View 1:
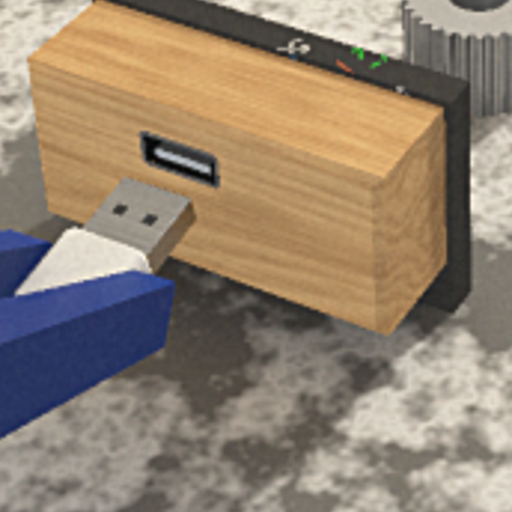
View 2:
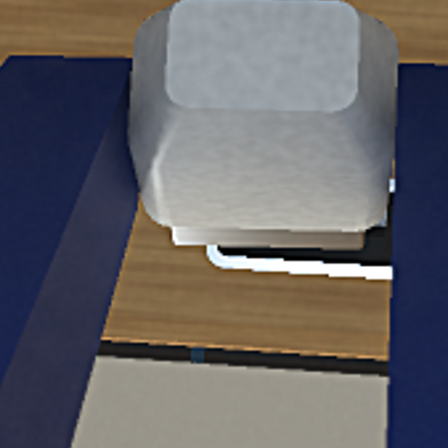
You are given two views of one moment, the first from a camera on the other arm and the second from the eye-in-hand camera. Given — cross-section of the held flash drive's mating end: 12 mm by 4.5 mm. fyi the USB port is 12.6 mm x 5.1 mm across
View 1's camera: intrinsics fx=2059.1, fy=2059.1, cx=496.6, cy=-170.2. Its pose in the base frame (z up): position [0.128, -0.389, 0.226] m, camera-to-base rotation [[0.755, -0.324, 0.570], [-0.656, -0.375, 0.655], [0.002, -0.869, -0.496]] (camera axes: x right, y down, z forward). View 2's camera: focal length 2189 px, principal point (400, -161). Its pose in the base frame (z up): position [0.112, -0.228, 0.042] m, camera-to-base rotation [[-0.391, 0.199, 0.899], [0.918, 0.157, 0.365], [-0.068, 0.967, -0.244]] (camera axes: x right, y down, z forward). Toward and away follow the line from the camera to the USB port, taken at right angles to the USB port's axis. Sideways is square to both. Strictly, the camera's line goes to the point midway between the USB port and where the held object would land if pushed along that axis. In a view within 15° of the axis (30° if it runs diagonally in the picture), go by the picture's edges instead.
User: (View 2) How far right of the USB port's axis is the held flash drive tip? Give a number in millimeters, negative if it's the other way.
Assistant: -2.6
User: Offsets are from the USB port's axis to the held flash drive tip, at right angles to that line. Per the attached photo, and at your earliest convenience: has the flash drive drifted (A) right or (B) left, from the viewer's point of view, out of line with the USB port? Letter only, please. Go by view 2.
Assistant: B
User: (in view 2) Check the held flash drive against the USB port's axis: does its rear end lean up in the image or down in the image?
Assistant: up
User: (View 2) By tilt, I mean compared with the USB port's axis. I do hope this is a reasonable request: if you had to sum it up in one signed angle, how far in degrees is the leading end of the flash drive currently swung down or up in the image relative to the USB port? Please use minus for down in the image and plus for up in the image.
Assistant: -11°
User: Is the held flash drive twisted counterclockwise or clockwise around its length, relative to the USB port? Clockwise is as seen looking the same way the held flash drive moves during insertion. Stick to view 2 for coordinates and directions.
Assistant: counterclockwise
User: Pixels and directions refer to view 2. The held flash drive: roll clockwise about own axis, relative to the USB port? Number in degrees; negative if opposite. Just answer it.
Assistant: -3
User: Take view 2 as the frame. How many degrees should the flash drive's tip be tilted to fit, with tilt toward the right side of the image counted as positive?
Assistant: 2°
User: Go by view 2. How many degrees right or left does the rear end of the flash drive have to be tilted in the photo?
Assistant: 2° left.
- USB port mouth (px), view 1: (179, 159)
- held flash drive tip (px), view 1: (161, 196)
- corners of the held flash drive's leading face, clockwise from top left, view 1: (124, 175), (191, 197), (198, 218), (131, 195)
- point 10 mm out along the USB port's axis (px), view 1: (140, 198)
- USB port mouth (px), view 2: (314, 223)
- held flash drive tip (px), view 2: (269, 212)
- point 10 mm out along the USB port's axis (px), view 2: (310, 212)
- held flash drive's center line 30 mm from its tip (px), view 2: (263, 56)
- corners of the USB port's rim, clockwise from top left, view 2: (223, 179), (410, 192), (405, 268), (216, 255)
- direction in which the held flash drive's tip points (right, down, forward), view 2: [-0.04, 0.42, 0.91]
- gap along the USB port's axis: 8.4 mm
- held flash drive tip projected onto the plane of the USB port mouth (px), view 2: (274, 222)
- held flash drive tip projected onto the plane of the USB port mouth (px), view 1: (194, 163)
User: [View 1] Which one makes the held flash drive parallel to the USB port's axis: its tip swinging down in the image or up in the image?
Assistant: down
